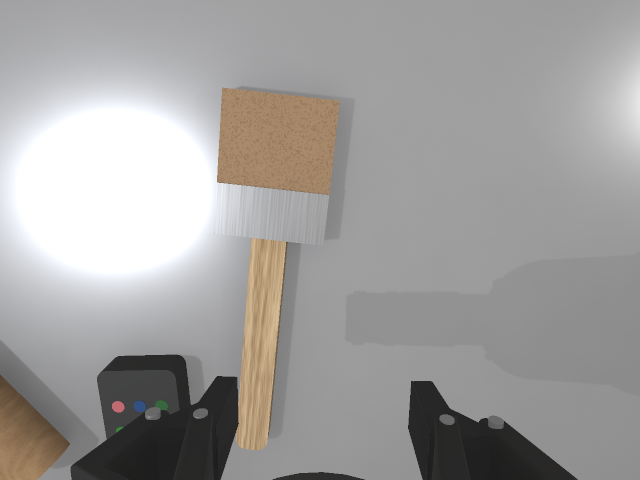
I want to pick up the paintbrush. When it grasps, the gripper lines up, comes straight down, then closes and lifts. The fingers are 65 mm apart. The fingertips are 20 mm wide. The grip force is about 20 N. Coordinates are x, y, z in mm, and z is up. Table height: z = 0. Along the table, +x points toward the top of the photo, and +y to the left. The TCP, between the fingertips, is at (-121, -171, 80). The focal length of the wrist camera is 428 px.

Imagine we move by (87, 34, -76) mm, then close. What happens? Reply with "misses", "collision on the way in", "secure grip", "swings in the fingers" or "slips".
collision on the way in

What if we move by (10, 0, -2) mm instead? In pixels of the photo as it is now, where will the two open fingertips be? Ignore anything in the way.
(238, 373) and (409, 377)
